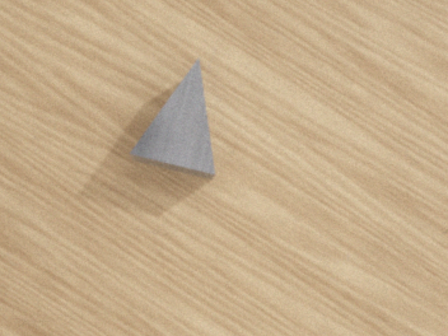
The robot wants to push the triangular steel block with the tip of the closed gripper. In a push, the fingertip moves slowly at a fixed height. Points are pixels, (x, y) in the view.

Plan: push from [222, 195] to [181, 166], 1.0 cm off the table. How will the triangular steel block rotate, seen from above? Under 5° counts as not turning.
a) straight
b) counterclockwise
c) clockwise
a
